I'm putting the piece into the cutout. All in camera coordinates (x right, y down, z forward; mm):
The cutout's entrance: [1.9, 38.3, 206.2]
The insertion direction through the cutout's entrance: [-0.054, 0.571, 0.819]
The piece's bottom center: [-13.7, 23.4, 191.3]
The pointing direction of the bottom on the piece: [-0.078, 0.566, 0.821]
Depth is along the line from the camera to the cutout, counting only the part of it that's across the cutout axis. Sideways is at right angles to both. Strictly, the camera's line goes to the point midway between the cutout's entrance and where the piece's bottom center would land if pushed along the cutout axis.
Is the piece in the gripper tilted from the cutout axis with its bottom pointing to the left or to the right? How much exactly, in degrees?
1 deg left

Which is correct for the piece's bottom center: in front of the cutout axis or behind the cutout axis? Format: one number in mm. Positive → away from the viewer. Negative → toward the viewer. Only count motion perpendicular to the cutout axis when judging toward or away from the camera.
3.0

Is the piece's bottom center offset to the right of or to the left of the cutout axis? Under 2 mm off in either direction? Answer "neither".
left
